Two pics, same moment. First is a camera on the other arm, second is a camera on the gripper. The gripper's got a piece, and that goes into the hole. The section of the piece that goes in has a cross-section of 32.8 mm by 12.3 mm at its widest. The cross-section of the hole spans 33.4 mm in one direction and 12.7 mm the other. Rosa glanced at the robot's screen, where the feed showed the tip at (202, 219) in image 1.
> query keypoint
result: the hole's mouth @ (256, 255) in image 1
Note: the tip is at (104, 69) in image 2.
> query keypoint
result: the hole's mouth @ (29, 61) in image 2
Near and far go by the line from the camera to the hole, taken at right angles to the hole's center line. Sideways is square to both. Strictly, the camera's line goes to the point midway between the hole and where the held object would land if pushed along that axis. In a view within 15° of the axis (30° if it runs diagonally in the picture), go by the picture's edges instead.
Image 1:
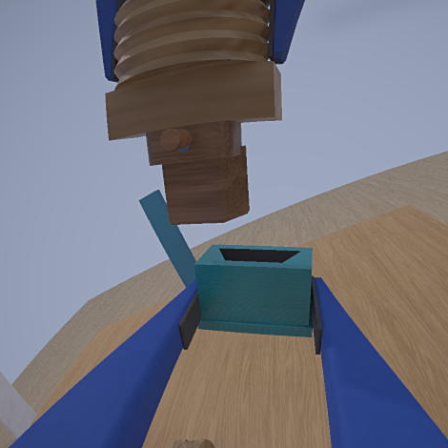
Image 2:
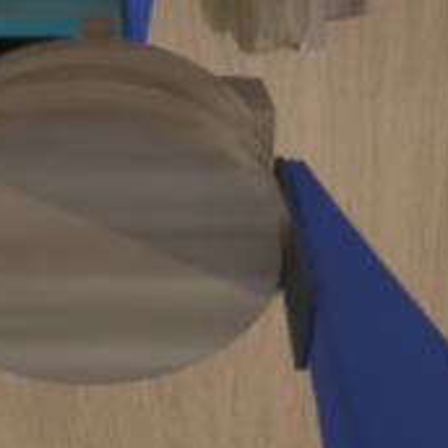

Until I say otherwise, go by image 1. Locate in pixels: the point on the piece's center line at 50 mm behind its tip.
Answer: (191, 80)
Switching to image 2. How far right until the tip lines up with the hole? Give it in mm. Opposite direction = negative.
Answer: -16.7
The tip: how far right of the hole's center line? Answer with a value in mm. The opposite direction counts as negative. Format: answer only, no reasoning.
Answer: +16.7
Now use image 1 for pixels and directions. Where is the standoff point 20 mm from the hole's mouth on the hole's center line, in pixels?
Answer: (255, 202)
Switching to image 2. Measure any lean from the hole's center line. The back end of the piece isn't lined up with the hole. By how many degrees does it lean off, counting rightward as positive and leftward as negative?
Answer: +2°
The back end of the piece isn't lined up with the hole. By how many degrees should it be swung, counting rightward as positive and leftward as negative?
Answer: -2°
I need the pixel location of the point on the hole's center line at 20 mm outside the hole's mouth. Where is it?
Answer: (15, 90)
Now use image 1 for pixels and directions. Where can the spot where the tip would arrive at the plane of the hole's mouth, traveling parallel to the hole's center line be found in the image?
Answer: (205, 256)
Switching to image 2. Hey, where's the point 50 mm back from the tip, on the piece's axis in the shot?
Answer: (94, 164)
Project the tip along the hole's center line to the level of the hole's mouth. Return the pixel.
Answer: (109, 49)
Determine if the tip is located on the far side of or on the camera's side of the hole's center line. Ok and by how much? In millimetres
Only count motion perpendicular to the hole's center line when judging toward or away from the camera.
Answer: camera's side, 9.4 mm
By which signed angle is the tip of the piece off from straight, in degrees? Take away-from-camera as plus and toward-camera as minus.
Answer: +2°
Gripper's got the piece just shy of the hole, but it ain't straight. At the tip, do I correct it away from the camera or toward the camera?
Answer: Toward
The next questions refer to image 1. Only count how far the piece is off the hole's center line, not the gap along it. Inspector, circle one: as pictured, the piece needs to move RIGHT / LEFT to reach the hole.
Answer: Right
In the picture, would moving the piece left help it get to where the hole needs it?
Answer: No
